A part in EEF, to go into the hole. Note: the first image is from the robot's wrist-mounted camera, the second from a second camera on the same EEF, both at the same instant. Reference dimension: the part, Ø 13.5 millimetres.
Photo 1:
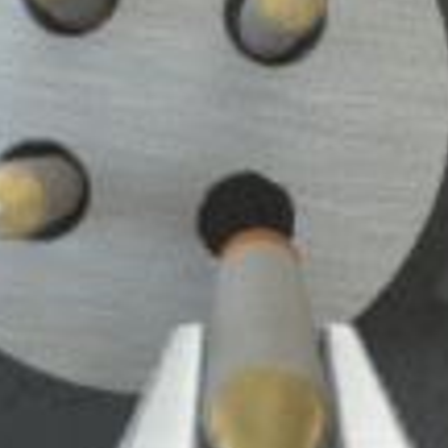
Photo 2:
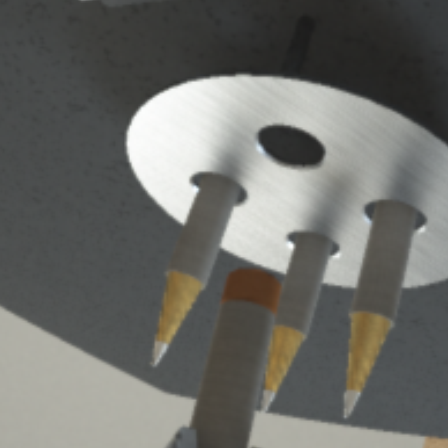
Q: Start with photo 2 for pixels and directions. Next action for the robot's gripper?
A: Tilt the part's back end 5° left and 6° away from the camera, pivoting on its leading end. Shift the part 4 mm away from the camera. Then guide it straight in.
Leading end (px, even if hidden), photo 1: [259, 268]
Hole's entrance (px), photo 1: [246, 221]
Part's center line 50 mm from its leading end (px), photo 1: [264, 375]
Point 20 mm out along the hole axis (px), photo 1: [252, 230]
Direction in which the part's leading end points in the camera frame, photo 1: [0.00, 0.04, 1.00]
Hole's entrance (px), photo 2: [290, 148]
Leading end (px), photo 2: [254, 279]
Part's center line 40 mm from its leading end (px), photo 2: [217, 439]
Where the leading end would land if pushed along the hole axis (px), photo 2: [298, 142]
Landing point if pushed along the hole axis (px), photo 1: [246, 243]
